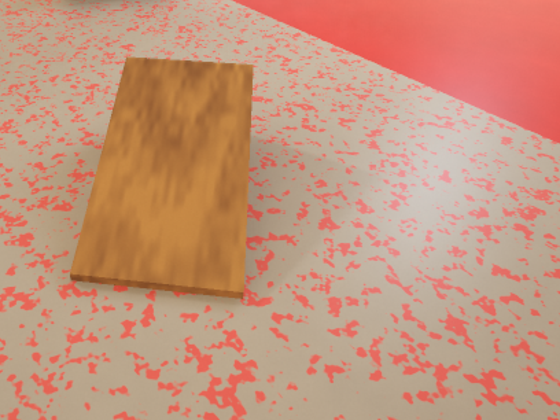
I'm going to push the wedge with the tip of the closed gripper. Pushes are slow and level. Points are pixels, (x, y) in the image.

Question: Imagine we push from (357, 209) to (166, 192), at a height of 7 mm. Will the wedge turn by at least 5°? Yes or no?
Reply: Yes
